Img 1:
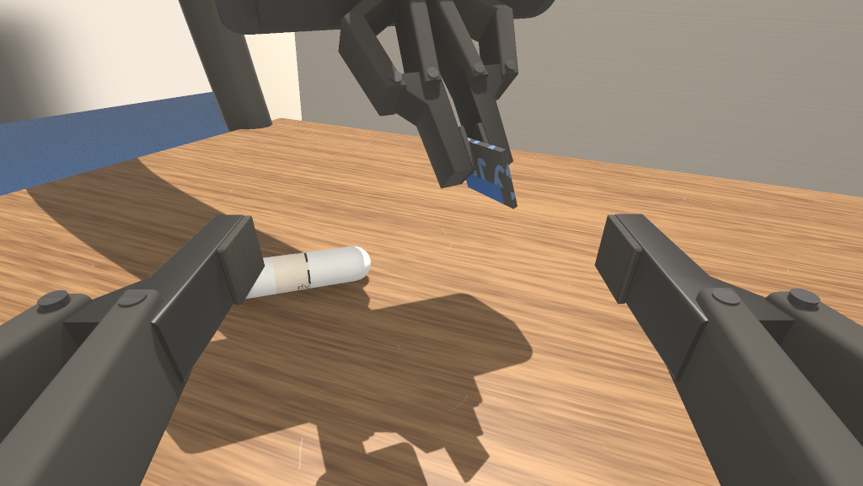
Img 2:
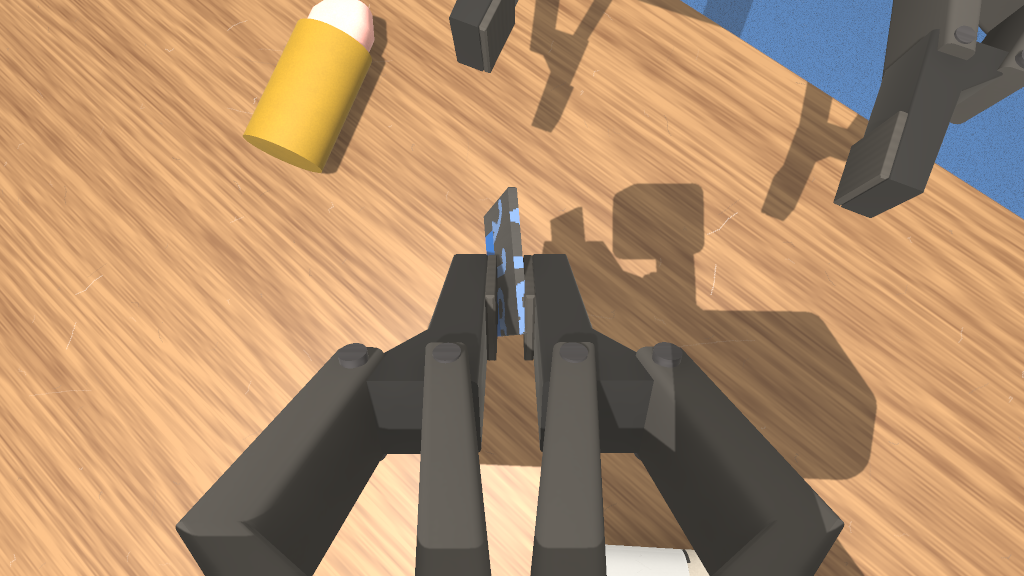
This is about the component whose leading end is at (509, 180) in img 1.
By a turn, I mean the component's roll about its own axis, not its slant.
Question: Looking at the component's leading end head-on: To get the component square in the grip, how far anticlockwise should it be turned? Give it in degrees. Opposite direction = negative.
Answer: -16
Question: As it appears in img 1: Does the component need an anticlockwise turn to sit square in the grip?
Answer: No
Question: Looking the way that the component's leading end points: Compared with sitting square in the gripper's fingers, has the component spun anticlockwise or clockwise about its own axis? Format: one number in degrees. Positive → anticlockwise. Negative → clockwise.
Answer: -16
